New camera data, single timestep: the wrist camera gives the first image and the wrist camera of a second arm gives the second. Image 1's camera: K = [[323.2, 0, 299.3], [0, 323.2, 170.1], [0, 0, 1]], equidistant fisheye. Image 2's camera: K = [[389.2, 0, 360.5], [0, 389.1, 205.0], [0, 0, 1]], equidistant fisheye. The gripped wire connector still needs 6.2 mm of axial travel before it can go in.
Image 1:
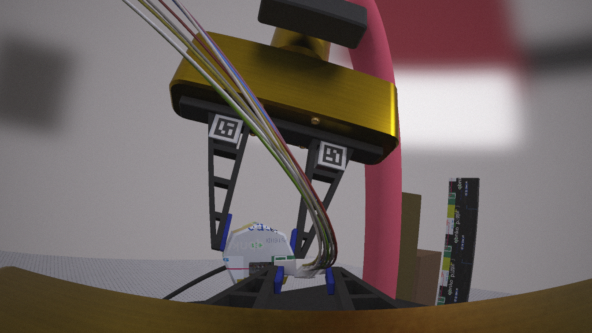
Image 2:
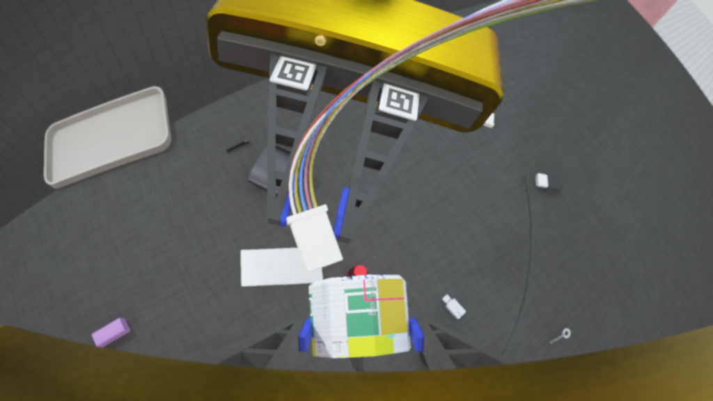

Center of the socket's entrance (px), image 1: (263, 269)
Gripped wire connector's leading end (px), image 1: (286, 266)
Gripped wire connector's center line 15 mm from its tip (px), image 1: (304, 266)
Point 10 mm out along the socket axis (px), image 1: (266, 273)
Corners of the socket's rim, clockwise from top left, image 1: (248, 262), (277, 261), (277, 276), (248, 276)
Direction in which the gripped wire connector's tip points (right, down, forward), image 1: [-0.54, 0.24, 0.81]
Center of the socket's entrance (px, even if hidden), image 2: (351, 282)
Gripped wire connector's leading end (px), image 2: (324, 265)
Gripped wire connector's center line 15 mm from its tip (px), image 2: (310, 226)
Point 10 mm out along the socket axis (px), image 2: (350, 255)
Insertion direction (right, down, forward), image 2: [0.07, 0.95, -0.29]
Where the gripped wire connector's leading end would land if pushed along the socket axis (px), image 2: (325, 283)
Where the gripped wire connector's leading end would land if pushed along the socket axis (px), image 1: (283, 264)
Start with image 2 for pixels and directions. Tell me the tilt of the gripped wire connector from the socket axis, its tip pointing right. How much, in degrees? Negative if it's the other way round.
17
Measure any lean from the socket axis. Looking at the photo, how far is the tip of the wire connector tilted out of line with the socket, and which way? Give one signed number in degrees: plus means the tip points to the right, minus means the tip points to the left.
17°
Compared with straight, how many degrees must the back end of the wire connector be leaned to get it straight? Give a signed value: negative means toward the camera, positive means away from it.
+11°
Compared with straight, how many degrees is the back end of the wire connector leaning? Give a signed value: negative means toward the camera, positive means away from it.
-11°
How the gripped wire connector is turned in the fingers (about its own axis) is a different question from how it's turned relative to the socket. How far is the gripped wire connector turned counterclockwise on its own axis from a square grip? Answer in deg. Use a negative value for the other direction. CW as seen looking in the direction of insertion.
5
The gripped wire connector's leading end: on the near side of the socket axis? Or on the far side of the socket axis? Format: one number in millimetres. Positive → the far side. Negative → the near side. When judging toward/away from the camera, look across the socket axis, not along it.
-3.7
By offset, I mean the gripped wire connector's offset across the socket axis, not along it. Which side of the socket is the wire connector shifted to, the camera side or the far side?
The camera side, 3.7 mm.
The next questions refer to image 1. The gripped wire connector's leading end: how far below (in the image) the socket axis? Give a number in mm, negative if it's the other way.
-2.1
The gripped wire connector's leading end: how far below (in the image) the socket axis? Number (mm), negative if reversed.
-2.1
